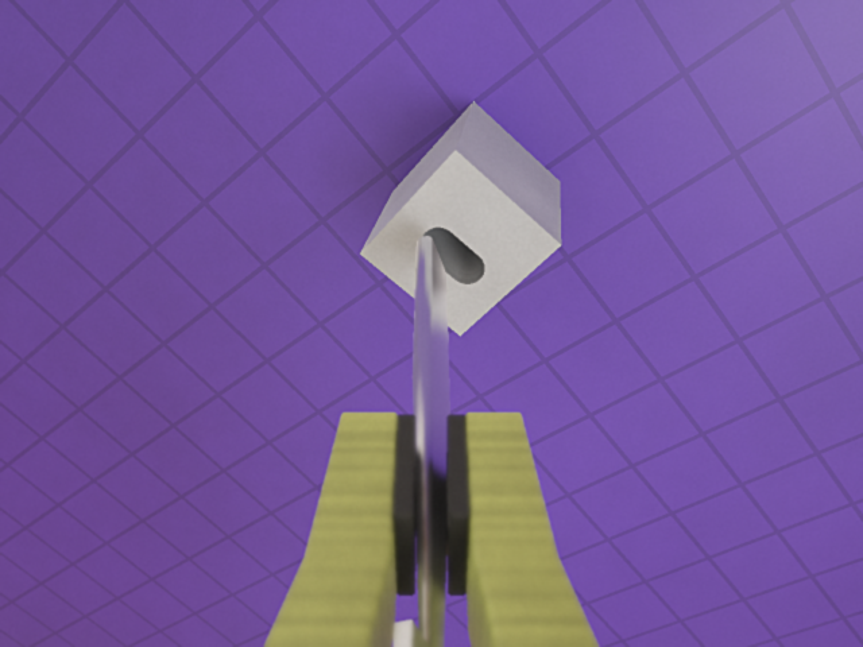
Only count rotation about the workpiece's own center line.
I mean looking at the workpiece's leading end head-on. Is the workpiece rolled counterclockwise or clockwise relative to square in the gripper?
Clockwise
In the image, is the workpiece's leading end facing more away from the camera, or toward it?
Away
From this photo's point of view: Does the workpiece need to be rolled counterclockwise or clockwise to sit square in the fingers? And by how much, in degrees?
Clockwise, 19.2°
